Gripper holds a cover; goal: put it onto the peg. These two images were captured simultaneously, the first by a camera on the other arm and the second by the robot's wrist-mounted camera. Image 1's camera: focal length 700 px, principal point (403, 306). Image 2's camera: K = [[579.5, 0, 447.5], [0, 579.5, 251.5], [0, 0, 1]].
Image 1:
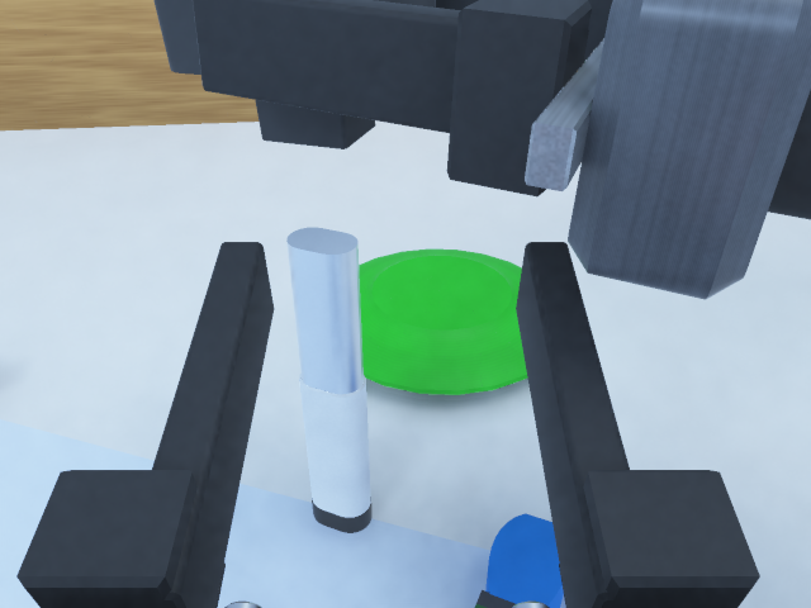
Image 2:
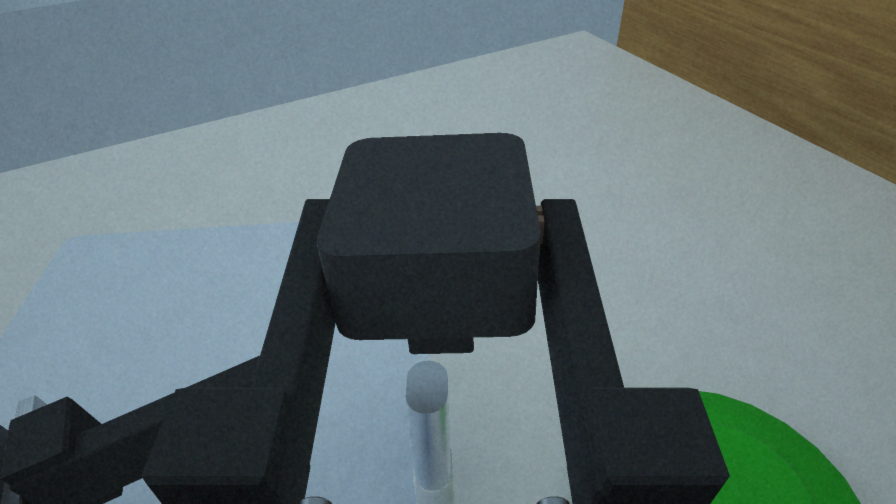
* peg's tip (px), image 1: (322, 240)
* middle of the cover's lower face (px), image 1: (319, 133)
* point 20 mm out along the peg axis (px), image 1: (317, 172)
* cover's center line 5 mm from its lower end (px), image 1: (317, 114)
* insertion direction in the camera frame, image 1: [0.00, 0.83, 0.55]
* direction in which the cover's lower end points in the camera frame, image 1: [0.06, 0.83, 0.56]
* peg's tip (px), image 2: (427, 386)
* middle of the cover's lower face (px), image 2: (442, 321)
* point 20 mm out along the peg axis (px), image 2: (424, 345)
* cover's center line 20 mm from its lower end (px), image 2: (438, 268)
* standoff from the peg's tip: 28.4 mm
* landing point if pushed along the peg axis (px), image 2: (444, 381)
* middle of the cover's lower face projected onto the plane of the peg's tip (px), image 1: (326, 230)
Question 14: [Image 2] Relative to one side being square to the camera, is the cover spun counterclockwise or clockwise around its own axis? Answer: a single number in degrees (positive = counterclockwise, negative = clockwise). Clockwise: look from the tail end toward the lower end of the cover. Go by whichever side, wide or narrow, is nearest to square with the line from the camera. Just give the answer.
-5
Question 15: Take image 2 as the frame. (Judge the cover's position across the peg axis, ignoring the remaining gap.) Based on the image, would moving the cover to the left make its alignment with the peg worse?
No
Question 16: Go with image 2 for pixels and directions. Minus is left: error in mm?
5.8 mm
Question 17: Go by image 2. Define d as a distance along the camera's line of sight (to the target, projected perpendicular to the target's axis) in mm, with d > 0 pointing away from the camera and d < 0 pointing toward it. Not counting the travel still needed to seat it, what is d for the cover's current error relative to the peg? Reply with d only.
1.4
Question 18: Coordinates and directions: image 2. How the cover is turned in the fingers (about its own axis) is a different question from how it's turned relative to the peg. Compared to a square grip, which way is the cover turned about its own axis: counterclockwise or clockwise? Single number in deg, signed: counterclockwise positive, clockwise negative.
-1
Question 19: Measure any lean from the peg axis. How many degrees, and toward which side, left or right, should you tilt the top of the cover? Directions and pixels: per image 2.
2 degrees, right
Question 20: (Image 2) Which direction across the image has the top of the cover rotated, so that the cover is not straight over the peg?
Left
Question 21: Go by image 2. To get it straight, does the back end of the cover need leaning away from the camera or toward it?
Toward the camera
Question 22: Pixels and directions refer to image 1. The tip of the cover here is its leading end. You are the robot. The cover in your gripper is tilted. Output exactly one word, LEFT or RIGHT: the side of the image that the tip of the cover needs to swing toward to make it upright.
LEFT
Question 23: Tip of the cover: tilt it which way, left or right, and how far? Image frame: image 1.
3° to the left
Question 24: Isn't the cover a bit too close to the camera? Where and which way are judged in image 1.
No
